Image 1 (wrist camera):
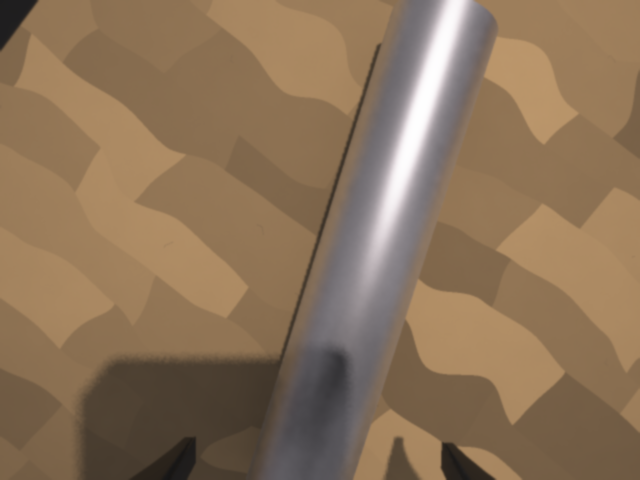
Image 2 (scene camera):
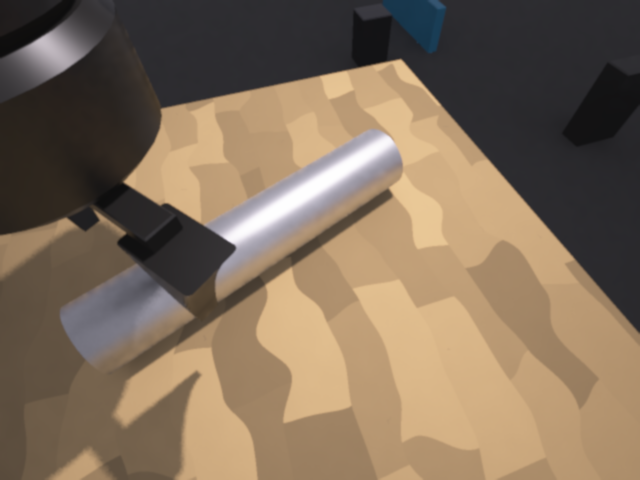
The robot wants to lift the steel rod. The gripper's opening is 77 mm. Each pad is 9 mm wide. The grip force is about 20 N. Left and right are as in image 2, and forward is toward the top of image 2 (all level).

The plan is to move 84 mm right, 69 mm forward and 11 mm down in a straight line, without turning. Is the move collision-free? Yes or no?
Yes
